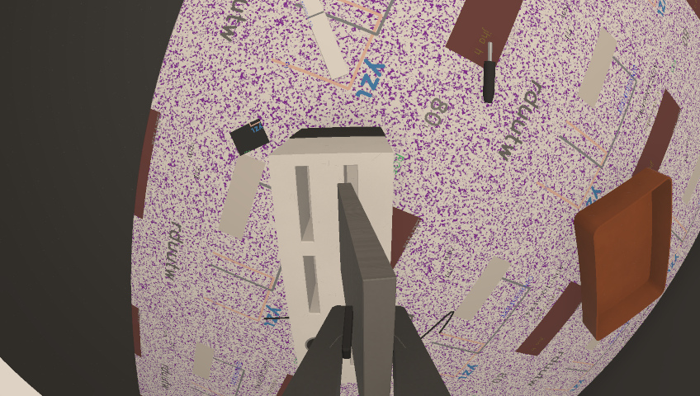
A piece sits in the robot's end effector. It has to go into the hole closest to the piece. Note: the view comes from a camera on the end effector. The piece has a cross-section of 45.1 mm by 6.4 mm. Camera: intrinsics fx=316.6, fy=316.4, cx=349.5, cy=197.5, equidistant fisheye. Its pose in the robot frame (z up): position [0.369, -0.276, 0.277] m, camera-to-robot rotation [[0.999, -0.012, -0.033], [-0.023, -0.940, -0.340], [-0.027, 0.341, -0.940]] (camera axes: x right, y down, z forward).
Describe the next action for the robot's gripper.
Tilt the piece's rear end 6° to the left and 7° further from the camera, pivoting on its leading end. Move the piece 2.1 mm to the right and 2.6 mm nearer to the camera. Then push it straight in.
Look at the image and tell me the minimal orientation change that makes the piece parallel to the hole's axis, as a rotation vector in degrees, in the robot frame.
[6, -7, 0]
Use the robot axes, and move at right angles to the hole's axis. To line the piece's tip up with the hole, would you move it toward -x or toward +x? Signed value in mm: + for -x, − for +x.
-2.4
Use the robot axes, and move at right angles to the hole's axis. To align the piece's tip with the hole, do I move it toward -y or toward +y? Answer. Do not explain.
+y
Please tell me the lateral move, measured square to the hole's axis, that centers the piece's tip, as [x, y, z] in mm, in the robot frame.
[2.4, 2.4, 0.0]
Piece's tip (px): (345, 228)
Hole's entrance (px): (351, 205)
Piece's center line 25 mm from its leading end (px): (349, 247)
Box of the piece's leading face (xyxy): [337, 182, 353, 269]
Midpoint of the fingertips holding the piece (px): (368, 310)
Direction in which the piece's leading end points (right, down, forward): [-0.09, -0.23, 0.97]
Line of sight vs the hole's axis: 21°
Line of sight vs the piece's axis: 19°
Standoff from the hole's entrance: 24.5 mm
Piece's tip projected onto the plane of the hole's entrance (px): (347, 209)
